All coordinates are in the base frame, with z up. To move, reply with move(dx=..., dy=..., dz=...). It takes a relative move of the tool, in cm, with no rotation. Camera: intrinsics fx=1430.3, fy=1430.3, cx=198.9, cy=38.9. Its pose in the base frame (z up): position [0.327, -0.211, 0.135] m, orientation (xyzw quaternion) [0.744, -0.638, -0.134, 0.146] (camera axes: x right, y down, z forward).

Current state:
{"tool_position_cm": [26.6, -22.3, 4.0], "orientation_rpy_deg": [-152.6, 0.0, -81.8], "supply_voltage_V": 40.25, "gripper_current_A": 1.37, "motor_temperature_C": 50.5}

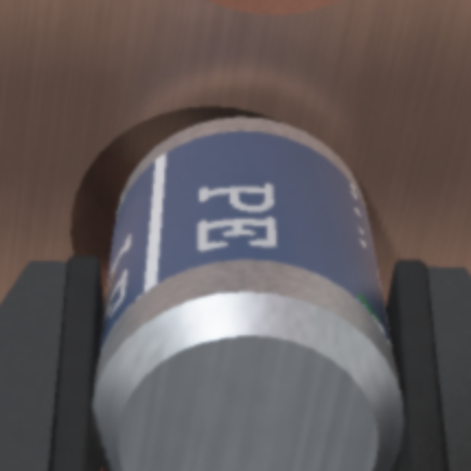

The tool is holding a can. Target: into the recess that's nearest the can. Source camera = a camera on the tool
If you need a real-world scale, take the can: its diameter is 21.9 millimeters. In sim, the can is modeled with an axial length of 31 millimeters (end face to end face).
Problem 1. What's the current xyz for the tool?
[26.6, -22.3, 4.0]
